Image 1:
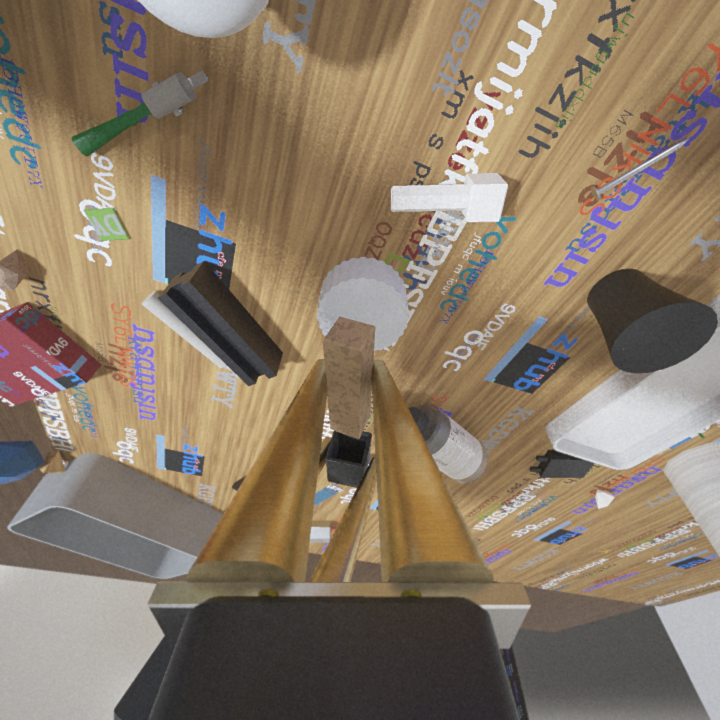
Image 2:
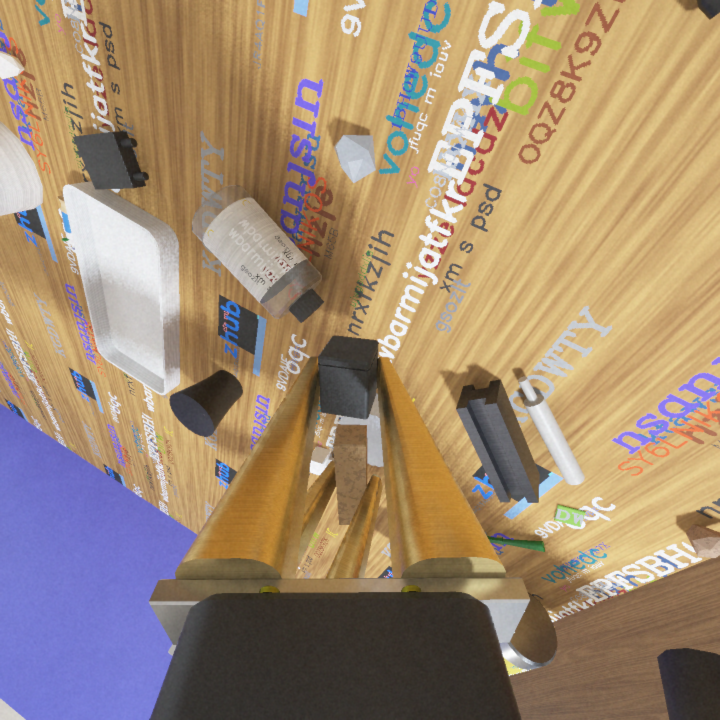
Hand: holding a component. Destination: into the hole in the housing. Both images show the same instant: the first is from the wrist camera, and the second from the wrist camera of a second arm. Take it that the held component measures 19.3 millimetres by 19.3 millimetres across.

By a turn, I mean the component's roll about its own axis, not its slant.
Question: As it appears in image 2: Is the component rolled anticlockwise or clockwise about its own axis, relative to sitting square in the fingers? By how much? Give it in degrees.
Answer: 22 deg anticlockwise
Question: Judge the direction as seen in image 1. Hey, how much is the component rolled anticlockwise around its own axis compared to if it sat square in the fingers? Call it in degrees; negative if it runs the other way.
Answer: -22
